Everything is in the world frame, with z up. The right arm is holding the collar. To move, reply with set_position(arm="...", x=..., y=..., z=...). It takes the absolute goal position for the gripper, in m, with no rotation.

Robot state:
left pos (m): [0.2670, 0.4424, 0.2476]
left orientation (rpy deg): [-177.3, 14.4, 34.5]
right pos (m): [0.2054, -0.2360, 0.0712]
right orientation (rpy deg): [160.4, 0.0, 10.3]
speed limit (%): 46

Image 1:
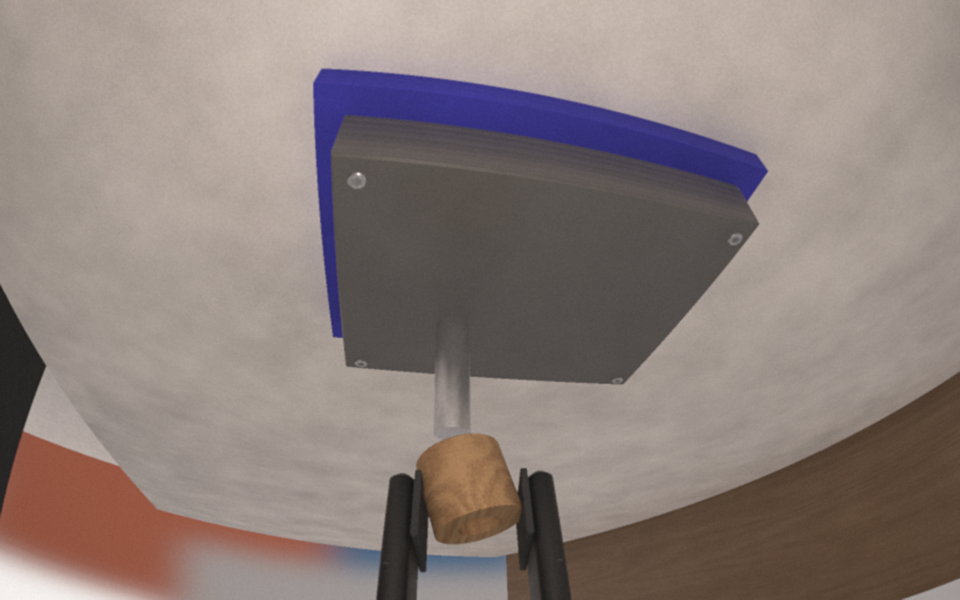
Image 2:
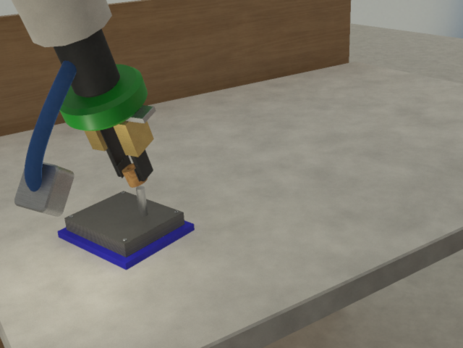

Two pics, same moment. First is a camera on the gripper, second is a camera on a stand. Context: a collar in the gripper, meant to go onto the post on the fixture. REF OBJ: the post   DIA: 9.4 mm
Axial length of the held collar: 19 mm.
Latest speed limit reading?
46%
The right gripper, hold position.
set_position(arm="right", x=0.2054, y=-0.2360, z=0.0712)
